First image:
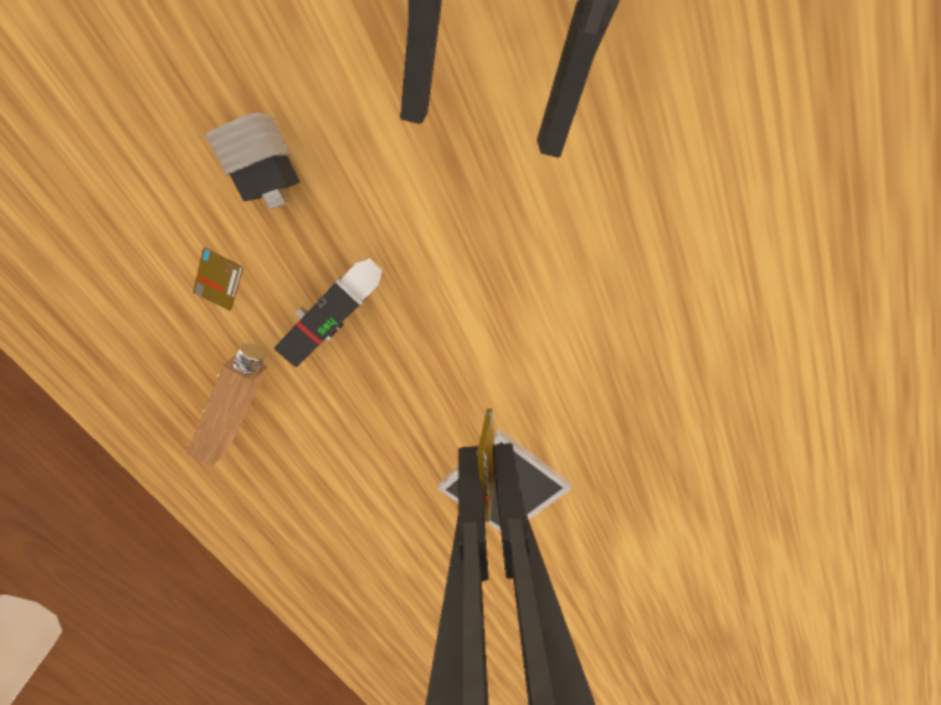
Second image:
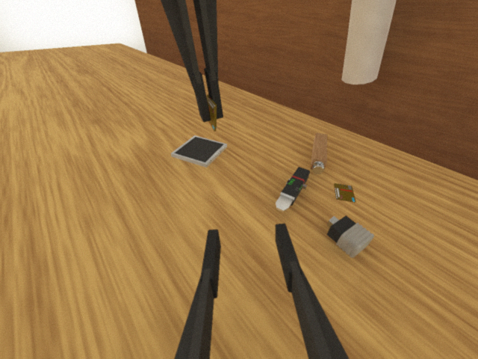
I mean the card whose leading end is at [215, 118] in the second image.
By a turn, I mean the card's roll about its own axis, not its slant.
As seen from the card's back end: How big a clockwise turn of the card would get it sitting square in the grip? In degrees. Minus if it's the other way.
11

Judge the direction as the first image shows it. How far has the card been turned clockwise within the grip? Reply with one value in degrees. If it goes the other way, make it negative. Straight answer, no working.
11

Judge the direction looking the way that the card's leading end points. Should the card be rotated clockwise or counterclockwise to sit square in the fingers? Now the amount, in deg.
11° clockwise
